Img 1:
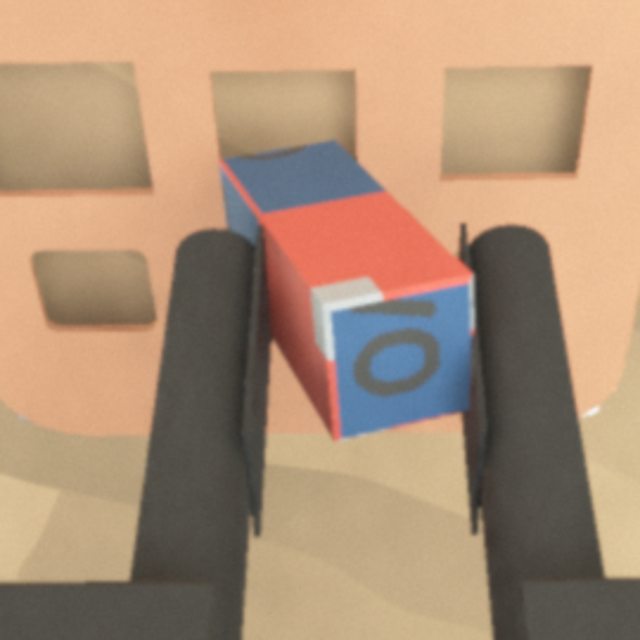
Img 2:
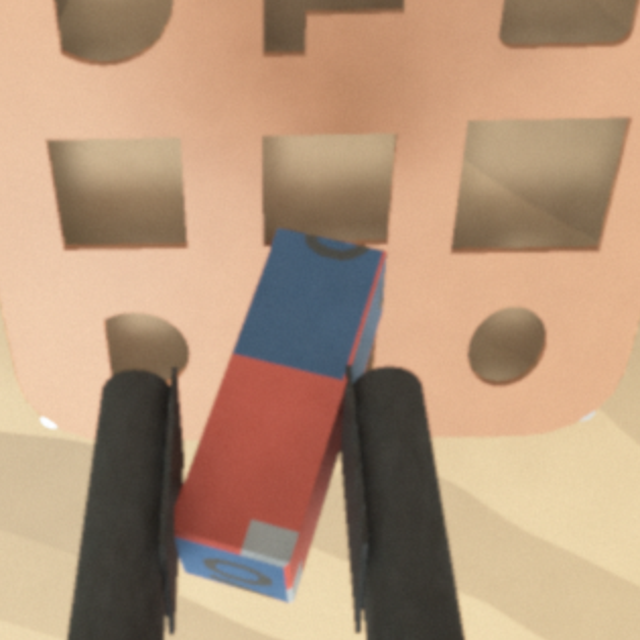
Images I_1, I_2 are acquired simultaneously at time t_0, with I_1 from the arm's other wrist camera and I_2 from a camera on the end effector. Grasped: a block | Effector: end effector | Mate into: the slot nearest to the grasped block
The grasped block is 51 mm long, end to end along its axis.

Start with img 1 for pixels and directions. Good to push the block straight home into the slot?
Not yet. Tilt the block's tail end 16° to the left and 22° further from the camera, pivoting on its tip. Then push it straight in.
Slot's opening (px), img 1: [286, 128]
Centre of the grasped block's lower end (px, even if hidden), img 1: [281, 204]
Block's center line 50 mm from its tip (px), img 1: [401, 358]
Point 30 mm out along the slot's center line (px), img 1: [278, 263]
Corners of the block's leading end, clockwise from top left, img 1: [222, 162], [329, 143], [337, 244], [234, 264]
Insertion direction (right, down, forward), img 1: [0.01, -0.69, 0.73]
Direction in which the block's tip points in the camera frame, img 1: [-0.29, -0.37, 0.88]
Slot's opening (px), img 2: [327, 192]
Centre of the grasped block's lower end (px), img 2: [333, 268]
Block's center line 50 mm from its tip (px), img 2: [233, 564]
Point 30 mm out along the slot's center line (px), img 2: [337, 305]
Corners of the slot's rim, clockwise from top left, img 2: [261, 136], [397, 133], [387, 244], [262, 247]
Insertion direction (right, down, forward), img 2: [0.01, -0.69, 0.73]
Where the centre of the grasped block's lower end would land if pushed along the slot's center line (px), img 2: [326, 199]
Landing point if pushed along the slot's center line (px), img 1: [286, 121]
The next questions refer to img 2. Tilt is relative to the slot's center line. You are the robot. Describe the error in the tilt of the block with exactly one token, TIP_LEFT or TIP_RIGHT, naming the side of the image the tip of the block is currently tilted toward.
TIP_RIGHT
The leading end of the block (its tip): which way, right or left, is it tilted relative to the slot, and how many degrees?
Right, 20°
